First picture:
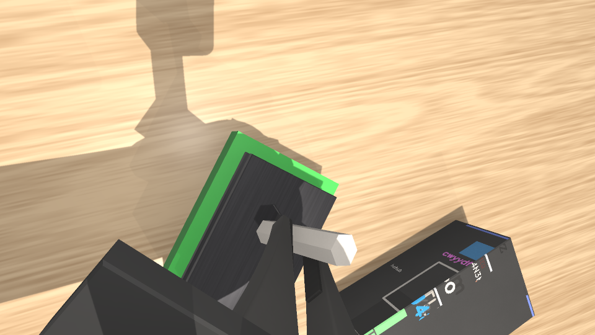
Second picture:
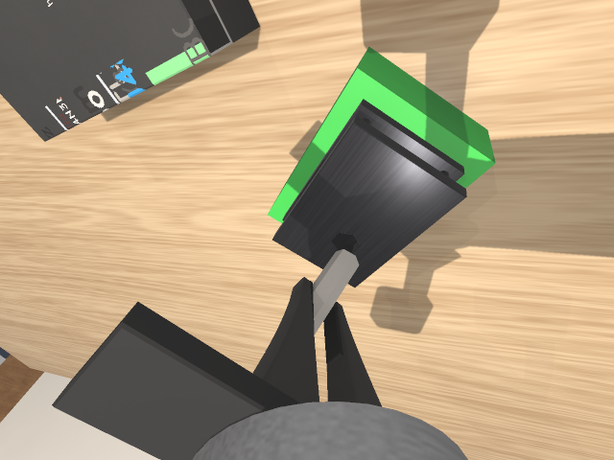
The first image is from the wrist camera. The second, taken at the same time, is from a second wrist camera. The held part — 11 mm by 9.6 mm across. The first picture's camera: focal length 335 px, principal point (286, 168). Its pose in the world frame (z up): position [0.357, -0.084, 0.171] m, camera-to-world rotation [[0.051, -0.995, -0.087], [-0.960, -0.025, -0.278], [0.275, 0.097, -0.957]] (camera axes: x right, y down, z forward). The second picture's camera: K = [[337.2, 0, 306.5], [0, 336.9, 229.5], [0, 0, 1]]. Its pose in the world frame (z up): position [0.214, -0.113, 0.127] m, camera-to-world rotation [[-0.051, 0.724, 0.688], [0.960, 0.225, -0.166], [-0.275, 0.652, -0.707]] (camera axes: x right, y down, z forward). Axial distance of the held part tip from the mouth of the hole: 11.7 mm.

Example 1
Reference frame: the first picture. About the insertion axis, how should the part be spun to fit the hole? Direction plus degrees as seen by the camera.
CCW 12°
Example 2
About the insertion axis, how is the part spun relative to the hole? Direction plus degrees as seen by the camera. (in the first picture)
CW 12°
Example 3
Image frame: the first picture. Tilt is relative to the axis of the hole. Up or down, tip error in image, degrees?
Down 7°
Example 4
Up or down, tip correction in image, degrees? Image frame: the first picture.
Up 7°
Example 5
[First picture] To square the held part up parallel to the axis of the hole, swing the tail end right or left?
Left
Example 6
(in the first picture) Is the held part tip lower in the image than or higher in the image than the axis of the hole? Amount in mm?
Lower, 3.5 mm
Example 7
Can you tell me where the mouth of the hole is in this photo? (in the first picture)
(268, 217)
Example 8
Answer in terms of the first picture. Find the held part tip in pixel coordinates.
(267, 231)
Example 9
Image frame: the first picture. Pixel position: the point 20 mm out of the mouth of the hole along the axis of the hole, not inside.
(278, 228)
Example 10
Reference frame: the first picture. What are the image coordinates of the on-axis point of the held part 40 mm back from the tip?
(326, 245)
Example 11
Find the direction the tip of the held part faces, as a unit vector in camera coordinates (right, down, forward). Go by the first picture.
[-0.54, 0.04, 0.84]
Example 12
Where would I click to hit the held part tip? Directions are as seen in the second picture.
(347, 258)
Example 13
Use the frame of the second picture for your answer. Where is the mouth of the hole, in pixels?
(345, 243)
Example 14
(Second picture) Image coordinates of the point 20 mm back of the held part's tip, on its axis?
(322, 295)
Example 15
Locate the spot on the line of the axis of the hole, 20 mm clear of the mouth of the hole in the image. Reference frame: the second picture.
(335, 277)
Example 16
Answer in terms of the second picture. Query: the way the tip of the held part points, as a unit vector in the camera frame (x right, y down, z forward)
[0.54, -0.66, 0.53]
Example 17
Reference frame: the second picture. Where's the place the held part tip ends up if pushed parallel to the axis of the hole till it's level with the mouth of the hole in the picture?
(352, 239)
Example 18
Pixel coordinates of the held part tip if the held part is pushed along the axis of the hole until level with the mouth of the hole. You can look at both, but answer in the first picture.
(261, 224)
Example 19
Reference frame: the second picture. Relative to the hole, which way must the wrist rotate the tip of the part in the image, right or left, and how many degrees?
Left, 16 degrees
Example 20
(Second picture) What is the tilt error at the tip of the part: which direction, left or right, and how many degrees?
Right, 16°
